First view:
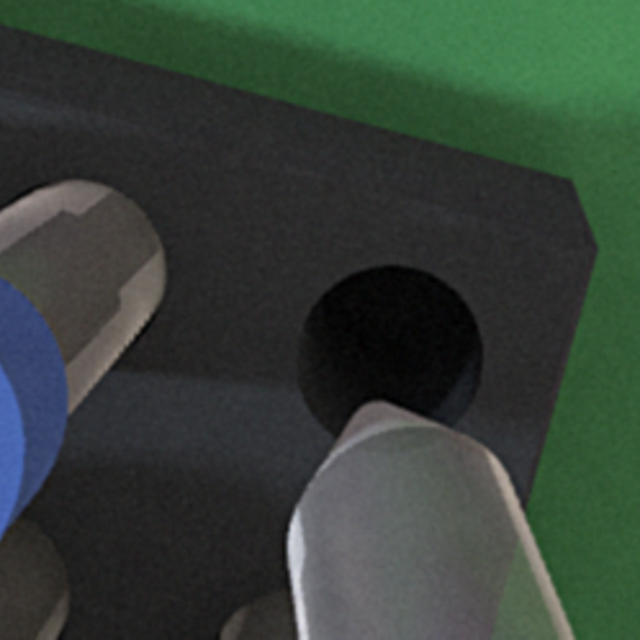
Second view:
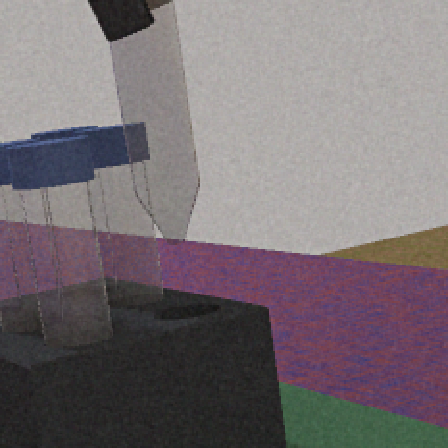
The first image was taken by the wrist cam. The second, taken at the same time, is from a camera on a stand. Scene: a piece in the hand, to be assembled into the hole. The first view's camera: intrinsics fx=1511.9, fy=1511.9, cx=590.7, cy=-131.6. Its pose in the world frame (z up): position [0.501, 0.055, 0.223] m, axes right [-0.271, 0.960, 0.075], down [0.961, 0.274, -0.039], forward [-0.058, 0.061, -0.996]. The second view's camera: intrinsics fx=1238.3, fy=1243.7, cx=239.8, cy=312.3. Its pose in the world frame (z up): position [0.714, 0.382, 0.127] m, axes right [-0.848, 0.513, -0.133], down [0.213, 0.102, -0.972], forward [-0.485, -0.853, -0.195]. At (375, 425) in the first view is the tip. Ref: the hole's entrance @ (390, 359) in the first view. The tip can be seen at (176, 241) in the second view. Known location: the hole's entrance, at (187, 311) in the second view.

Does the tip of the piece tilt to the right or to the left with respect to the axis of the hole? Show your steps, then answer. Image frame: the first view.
Tip at (375, 425)
20 mm back along its center line: (410, 552)
If it were straight, that would be at (358, 506)
The difference has a component of 59.9 px to the right
At about 12.34 px/mm, that's 59.9 / 12.34 = 4.9 mm
Its rear end leans asin(4.9 / 20) = 14° that way, so its tip points to the left
Answer: left
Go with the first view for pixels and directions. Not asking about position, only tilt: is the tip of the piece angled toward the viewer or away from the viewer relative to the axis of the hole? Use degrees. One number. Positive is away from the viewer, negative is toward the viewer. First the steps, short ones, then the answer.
Tip at (375, 425)
20 mm back along its center line: (410, 552)
If it were straight, that would be at (358, 506)
The difference has a component of 41.0 px away from the viewer
At about 12.61 px/mm, that's 41.0 / 12.61 = 3.3 mm
Its rear end leans asin(3.3 / 20) = 9° that way, so its tip points toward the viewer
Answer: -9
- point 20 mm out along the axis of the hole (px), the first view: (377, 419)
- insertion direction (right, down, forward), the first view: [-0.07, 0.04, 1.00]
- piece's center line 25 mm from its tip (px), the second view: (163, 162)
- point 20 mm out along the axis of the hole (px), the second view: (177, 245)
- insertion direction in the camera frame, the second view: [0.13, 0.97, 0.20]
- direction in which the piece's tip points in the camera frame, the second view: [0.12, 0.87, 0.47]
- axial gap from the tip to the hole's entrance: 21.1 mm
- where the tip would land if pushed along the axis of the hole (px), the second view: (186, 311)
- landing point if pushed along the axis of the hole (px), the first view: (388, 361)
